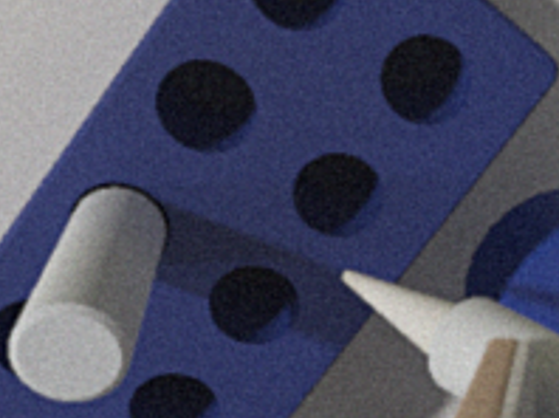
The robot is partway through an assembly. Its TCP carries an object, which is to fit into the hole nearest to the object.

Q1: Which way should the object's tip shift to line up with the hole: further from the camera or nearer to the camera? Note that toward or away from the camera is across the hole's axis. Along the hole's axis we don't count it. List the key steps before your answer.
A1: Tip at [348, 276], hole at [338, 195]
Gap along the axis ≈ 26.5 mm
Pushed straight in, it lands at [340, 222]
Its miss has a component of 27.0 px further from the camera
Scale that way ≈ 5.31 px/mm
Offset = 27.0 / 5.31 = 5.1 mm
Answer: nearer
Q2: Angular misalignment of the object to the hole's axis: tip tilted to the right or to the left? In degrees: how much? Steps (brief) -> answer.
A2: Tip at [348, 276]
30 mm back along its center line: [464, 341]
If it were straight, that would be at [359, 357]
The difference has a component of 106.9 px to the right
At about 7.24 px/mm, that's 106.9 / 7.24 = 14.8 mm
Its tail end leans asin(14.8 / 30) = 30° that way, so its tip points to the left
Answer: left, 30°
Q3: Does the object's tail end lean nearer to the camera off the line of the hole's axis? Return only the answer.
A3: no
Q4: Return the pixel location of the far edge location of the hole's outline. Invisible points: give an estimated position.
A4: [344, 237]
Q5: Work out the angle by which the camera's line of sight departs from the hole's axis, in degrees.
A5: 18°
